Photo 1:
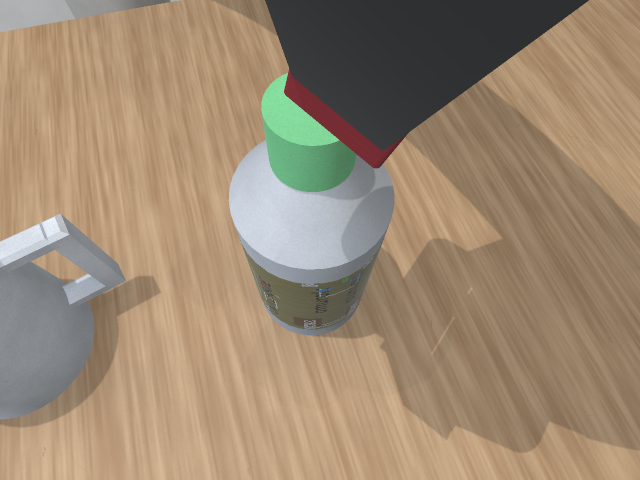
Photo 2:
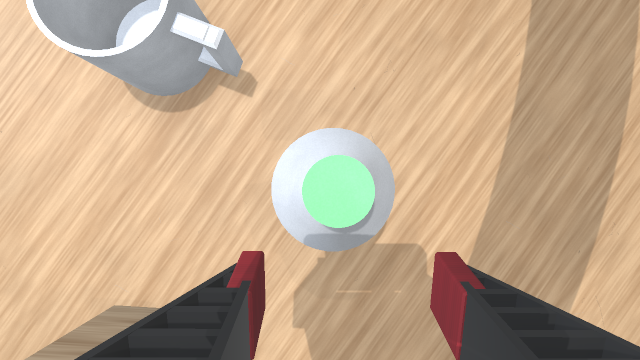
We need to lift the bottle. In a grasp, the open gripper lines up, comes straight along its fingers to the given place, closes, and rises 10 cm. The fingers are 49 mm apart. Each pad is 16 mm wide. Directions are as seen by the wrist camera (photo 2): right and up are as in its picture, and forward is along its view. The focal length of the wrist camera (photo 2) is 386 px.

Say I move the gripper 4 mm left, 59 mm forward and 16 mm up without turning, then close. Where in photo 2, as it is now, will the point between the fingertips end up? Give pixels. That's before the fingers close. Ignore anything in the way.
(329, 210)

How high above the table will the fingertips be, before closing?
123 mm

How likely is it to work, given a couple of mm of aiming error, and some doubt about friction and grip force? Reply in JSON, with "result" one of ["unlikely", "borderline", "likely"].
{"result": "likely"}

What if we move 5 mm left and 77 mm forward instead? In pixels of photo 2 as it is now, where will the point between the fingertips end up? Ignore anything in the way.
(327, 239)

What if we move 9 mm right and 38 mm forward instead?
(364, 255)

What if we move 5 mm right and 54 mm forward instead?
(350, 247)

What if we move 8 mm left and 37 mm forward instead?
(321, 255)
